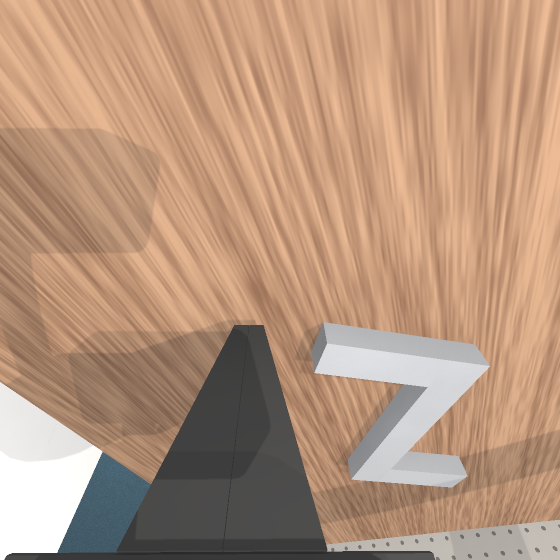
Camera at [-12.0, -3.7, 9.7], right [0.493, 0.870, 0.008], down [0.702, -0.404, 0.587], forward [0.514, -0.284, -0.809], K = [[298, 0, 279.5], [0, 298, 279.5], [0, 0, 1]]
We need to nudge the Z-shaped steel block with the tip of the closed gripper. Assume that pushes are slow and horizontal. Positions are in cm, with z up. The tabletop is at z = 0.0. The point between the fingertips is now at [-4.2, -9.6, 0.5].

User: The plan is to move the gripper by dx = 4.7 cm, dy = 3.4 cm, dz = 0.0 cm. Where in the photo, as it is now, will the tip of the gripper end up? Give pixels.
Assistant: [361, 369]

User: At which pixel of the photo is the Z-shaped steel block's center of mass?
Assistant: [402, 423]

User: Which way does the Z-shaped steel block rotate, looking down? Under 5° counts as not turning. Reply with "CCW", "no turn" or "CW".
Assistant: CW
